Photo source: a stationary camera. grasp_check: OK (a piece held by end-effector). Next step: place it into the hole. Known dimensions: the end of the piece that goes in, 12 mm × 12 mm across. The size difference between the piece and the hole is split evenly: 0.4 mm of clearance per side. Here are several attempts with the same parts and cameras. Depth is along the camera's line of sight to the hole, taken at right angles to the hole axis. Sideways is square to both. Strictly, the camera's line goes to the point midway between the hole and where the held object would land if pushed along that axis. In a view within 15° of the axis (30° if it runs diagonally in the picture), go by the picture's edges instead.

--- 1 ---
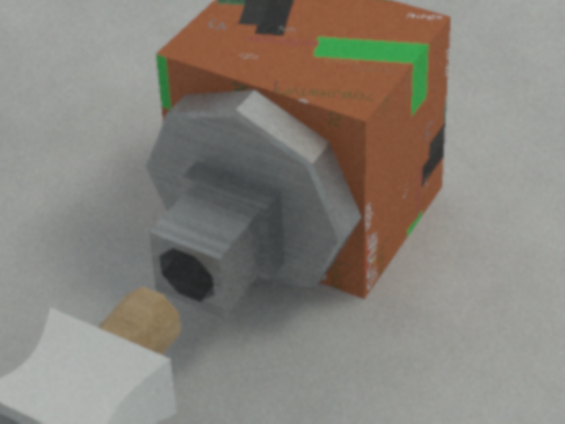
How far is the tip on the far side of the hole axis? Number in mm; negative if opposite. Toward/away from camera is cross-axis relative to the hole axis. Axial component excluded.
0
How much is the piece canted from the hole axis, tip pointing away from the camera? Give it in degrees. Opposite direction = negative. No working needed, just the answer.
0
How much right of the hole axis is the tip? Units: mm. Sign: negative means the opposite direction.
0
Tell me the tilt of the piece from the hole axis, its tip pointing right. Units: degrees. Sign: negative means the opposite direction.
0
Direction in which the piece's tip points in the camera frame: [0.47, -0.50, 0.72]

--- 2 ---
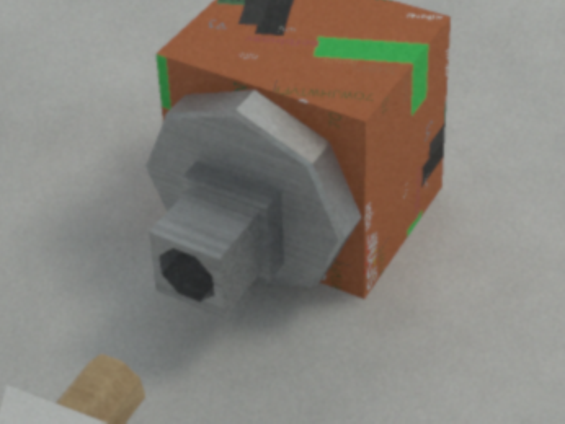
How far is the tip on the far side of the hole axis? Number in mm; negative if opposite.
4
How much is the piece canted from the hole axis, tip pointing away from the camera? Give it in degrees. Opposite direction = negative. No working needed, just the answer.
-3
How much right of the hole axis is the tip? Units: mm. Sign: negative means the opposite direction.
3
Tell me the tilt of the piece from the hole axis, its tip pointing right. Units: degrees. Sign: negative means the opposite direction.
-2
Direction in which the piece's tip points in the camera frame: [0.47, -0.55, 0.69]

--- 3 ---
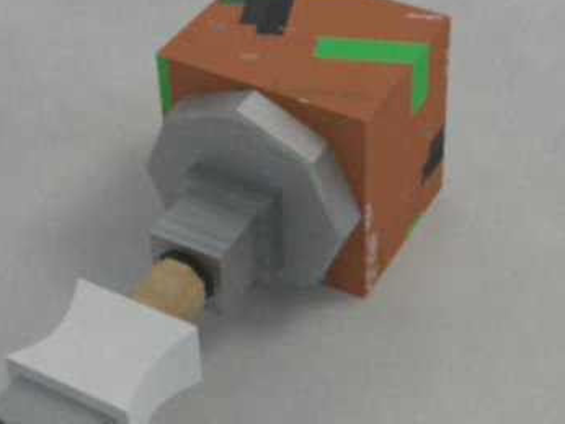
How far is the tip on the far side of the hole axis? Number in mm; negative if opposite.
0
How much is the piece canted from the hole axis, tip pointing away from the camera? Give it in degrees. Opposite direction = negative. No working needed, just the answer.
0
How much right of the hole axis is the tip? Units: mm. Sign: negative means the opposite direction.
0
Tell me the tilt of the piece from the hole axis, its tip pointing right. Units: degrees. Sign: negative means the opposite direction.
0
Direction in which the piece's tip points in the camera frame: [0.47, -0.51, 0.72]

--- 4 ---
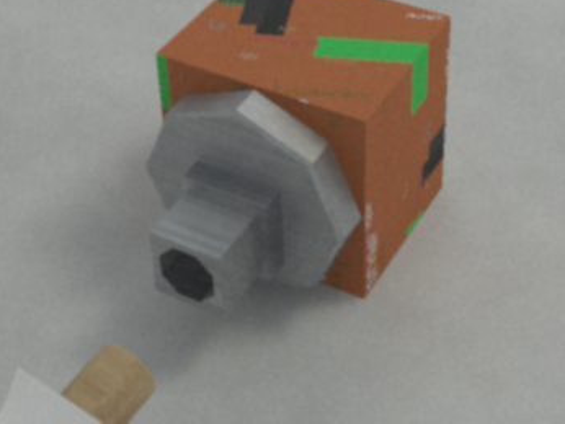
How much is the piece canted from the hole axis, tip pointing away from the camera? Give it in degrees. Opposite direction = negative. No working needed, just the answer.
-13
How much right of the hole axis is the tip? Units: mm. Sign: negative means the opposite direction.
3
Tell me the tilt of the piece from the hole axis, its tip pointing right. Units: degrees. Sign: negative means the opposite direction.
1
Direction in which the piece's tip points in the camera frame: [0.57, -0.61, 0.55]

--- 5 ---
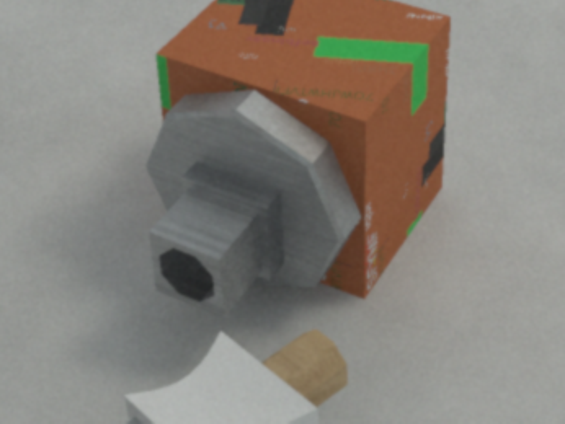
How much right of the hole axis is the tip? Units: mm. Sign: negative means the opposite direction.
31
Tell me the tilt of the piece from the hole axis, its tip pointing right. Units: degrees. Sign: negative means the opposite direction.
17
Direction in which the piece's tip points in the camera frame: [0.73, -0.39, 0.56]

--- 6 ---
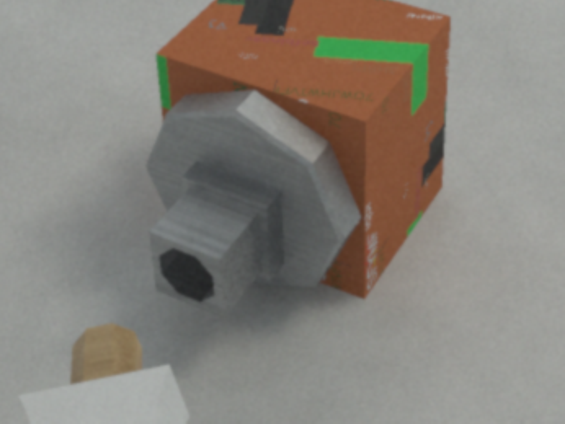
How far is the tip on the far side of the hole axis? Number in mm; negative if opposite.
-1
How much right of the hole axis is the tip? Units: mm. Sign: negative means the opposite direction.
-3
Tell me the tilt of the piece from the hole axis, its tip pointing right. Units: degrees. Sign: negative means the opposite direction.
-30
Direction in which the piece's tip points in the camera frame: [-0.11, -0.59, 0.80]

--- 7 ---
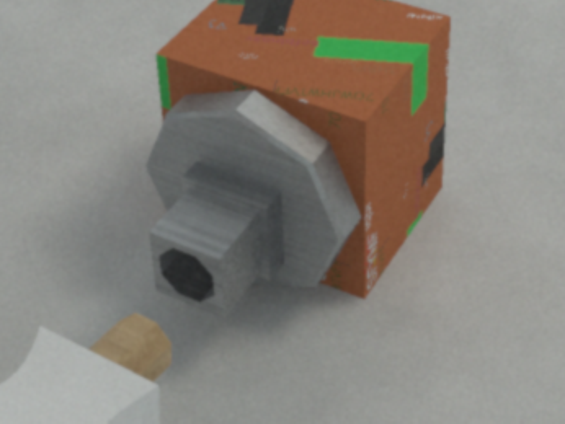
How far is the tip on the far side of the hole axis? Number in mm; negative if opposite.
-2
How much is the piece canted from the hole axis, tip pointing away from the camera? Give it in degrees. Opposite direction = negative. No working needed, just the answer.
4
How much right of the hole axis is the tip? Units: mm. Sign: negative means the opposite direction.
2
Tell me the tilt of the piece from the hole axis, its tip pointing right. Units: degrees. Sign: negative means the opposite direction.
5
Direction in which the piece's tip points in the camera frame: [0.51, -0.41, 0.76]
